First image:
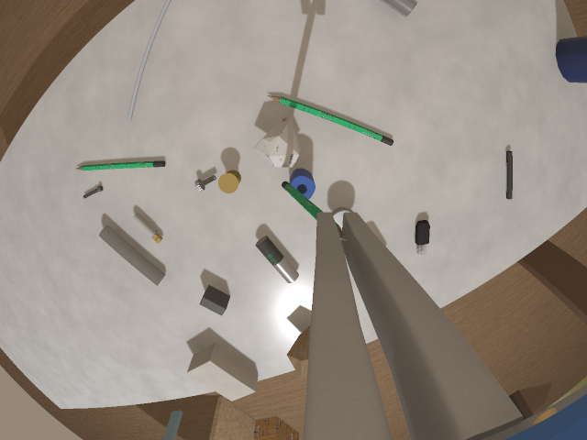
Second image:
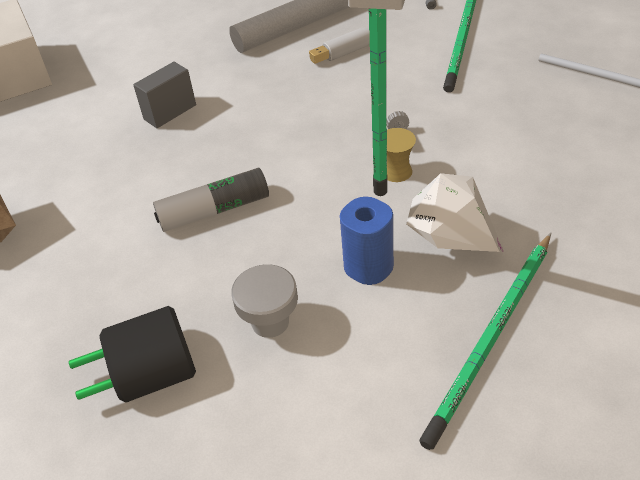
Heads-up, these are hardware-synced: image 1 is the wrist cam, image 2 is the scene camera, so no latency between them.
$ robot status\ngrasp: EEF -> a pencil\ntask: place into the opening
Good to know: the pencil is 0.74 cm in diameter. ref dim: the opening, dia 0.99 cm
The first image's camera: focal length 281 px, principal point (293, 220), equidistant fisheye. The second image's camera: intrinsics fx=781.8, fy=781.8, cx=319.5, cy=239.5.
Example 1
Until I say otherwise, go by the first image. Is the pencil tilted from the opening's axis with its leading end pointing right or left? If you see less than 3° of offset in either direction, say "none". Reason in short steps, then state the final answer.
Leading end at (285, 184)
50 mm back along its center line: (297, 196)
If it were straight, that would be at (283, 199)
The difference has a component of 14.4 px right
At about 1.23 px/mm, that's 14.4 / 1.23 = 11.7 mm
Its rear end leans asin(11.7 / 50) = 14° that way, so its leading end points left
Final answer: left
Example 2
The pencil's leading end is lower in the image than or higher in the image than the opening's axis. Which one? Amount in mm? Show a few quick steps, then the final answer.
Leading end at (285, 184), opening at (301, 189)
Gap along the axis ≈ 0.8 mm
Pushed straight in, it lands at (285, 184)
Its miss has a component of 4.7 px toward the top of the picture
Scale that way ≈ 0.98 px/mm
Offset = 4.7 / 0.98 = 4.8 mm
Final answer: higher, 4.8 mm
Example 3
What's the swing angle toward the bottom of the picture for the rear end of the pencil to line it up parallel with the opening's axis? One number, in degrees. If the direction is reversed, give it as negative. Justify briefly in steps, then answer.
Leading end at (285, 184)
50 mm back along its center line: (297, 196)
If it were straight, that would be at (283, 199)
The difference has a component of 3.1 px toward the top of the picture
At about 1.18 px/mm, that's 3.1 / 1.18 = 2.6 mm
Its rear end leans asin(2.6 / 50) = 3° that way, so its leading end points toward the bottom of the picture
Final answer: 3
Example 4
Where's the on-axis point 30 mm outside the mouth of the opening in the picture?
(302, 197)
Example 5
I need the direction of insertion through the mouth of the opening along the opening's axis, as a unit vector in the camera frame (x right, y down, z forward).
[0.00, -0.36, 0.93]
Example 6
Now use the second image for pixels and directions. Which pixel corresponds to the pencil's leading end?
(380, 191)
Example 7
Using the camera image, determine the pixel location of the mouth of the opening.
(365, 213)
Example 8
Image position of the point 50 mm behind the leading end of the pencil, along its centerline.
(379, 132)
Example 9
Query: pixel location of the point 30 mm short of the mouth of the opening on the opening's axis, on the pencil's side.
(363, 169)
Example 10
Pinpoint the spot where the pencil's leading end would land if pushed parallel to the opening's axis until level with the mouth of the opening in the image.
(380, 192)
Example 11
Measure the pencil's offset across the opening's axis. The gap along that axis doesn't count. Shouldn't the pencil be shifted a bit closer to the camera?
Yes
